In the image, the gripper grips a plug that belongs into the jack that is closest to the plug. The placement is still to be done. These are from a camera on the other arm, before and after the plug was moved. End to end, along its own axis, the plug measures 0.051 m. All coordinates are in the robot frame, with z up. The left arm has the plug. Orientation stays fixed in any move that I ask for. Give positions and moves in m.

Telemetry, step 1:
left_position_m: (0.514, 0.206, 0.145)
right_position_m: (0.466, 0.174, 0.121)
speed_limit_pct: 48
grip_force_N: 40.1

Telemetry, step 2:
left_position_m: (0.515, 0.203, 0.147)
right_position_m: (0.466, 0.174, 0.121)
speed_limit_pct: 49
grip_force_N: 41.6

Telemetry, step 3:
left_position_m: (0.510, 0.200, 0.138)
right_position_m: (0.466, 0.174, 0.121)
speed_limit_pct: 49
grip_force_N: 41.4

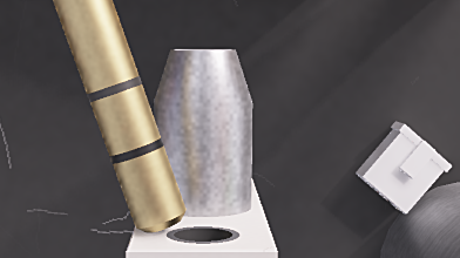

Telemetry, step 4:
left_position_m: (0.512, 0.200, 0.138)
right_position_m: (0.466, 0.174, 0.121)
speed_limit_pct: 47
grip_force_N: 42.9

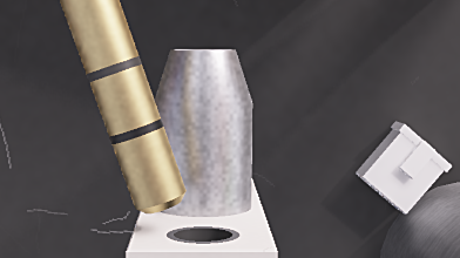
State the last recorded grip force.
42.9 N
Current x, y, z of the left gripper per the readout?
(0.512, 0.200, 0.138)
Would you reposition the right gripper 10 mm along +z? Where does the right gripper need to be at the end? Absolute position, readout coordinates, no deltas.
(0.466, 0.174, 0.131)
